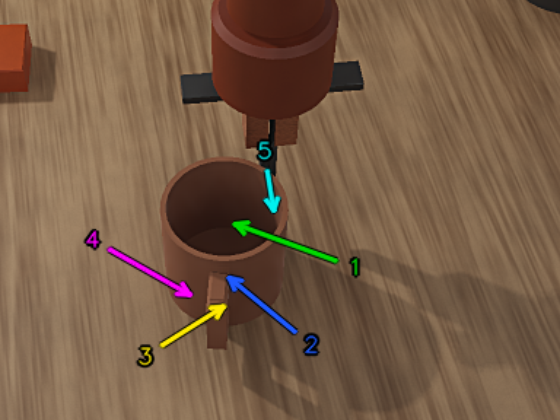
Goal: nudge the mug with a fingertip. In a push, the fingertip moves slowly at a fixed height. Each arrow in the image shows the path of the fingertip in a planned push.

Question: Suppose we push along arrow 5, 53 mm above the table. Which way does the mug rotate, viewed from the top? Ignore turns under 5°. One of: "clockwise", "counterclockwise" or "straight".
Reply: clockwise
